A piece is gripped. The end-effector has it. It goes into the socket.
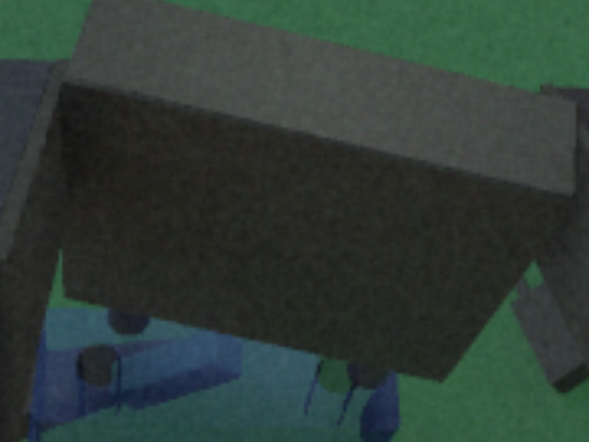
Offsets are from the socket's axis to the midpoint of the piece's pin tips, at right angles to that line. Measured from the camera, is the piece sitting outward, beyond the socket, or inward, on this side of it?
Outward
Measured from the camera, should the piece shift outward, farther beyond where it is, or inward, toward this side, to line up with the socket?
Inward
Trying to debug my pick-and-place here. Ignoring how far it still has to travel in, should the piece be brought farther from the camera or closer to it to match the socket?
Closer
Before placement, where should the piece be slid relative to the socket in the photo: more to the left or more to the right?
It should be slid more to the left.
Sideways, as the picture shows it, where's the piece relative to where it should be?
Too far right
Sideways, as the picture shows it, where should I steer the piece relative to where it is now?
Further left
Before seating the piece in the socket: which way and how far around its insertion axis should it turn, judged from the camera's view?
counterclockwise 10°
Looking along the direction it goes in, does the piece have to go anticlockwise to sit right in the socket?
Yes
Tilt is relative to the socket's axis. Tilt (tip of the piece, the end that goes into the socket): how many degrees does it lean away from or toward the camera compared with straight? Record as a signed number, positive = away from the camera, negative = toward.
2°
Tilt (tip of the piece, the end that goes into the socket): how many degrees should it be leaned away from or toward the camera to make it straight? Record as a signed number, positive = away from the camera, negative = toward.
-2°
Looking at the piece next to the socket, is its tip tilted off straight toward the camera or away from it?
Its tip is tilted off away from the camera.
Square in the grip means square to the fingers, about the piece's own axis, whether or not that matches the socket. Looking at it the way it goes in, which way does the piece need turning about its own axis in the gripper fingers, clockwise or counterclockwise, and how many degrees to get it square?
11° counterclockwise
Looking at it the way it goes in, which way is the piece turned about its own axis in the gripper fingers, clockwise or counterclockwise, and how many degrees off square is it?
11° clockwise
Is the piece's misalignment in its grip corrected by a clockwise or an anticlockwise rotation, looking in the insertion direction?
Anticlockwise
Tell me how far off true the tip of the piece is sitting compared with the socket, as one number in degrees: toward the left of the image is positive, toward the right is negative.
2°
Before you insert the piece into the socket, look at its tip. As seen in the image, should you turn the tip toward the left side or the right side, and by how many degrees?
The right side, 2 degrees
